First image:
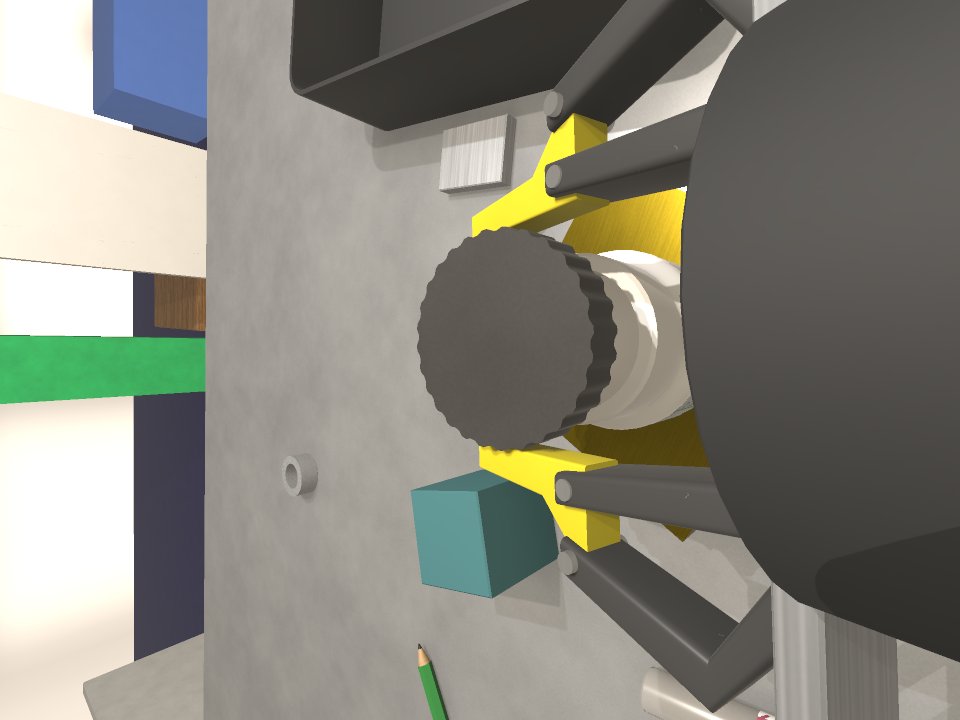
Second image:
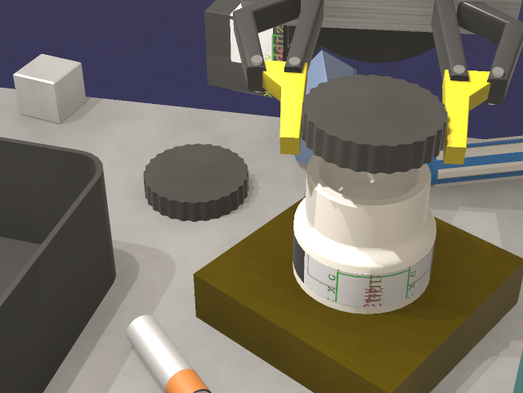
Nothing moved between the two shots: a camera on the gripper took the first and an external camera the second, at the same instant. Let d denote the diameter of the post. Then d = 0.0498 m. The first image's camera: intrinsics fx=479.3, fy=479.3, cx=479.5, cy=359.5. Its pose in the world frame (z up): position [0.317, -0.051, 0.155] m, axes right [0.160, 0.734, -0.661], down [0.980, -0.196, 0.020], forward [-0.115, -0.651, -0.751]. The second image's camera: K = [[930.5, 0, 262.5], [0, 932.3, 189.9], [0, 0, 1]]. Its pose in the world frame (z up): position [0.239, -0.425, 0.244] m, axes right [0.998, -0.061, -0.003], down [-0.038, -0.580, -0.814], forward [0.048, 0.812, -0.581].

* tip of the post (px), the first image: (570, 339)
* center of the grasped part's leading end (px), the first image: (519, 339)
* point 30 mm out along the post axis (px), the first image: (506, 337)
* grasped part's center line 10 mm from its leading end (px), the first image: (496, 340)
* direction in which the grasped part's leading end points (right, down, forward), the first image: [0.64, -0.05, 0.76]
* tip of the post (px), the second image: (368, 170)
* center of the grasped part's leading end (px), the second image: (371, 134)
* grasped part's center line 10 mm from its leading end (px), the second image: (374, 112)
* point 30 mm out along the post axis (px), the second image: (373, 105)
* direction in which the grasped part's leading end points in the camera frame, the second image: [-0.03, 0.82, 0.57]
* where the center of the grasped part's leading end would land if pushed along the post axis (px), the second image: (368, 175)
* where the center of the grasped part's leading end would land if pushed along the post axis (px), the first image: (558, 340)

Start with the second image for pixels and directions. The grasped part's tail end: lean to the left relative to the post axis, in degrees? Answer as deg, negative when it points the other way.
-1

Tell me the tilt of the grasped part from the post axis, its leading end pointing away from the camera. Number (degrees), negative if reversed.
-1

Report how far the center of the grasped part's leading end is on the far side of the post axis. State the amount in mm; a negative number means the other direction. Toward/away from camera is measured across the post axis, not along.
-4.1

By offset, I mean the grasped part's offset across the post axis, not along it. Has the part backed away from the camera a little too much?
No
